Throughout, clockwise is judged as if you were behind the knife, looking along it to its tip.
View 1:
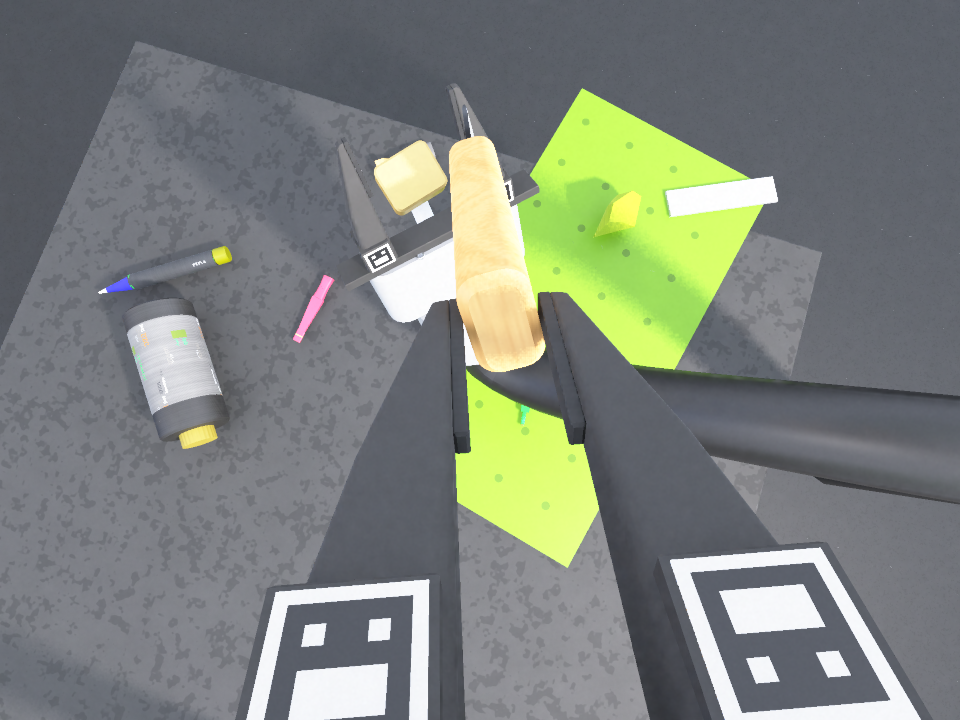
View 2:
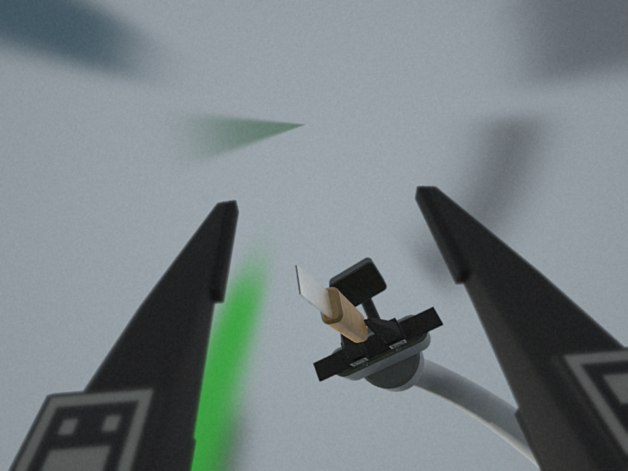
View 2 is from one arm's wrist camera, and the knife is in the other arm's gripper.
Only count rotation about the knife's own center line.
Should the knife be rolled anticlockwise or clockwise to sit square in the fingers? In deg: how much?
12° clockwise

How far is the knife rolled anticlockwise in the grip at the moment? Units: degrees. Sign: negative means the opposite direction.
12
